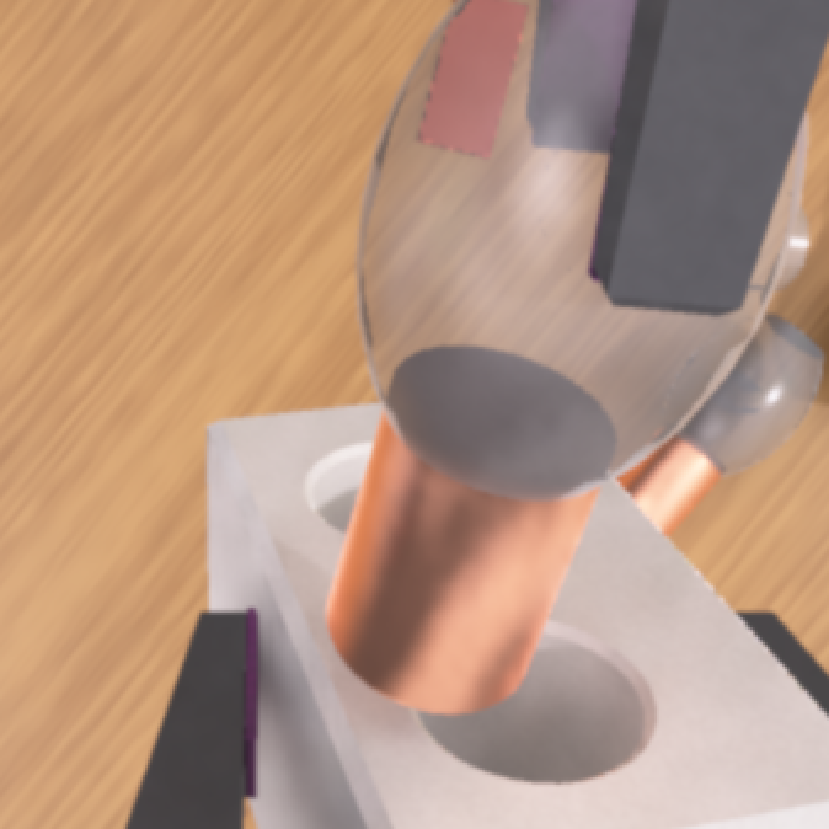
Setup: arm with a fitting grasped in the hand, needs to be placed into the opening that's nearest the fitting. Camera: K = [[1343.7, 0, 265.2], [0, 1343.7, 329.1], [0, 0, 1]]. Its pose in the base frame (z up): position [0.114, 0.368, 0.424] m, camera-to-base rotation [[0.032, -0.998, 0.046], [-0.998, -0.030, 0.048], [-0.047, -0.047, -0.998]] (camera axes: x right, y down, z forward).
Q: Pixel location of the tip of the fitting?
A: (424, 639)
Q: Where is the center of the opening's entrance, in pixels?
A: (528, 692)
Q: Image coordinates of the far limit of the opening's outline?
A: (530, 623)
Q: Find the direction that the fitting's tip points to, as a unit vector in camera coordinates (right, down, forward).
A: [-0.19, 0.84, 0.50]
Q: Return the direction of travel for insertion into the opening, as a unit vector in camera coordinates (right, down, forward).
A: [-0.01, 0.91, 0.43]
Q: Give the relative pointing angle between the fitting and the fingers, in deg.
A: 10
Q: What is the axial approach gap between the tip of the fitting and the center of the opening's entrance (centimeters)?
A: 0.7
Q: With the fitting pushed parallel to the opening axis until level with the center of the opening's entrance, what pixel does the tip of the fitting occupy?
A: (420, 695)
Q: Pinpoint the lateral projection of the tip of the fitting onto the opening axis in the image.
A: (534, 636)
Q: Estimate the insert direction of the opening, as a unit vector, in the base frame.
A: [-0.88, 0.00, -0.47]
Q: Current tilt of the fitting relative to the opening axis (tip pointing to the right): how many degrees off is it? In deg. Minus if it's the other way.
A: -11
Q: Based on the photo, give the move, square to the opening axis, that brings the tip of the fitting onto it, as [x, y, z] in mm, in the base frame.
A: [0.5, -10.6, -0.9]
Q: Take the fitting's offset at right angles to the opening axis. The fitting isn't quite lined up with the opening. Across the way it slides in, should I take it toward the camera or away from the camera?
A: away
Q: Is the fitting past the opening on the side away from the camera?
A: No
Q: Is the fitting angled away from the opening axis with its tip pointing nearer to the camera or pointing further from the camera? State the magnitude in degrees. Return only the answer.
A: 3° further
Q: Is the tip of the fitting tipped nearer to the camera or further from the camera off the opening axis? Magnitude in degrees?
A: 3° further
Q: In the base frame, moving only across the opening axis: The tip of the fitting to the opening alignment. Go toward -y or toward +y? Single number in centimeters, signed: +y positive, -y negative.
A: -1.1
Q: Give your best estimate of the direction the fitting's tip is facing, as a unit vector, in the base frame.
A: [-0.82, 0.19, -0.53]
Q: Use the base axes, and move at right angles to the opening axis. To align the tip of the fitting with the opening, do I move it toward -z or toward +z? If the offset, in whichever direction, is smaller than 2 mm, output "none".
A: none
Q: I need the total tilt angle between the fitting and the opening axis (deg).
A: 12
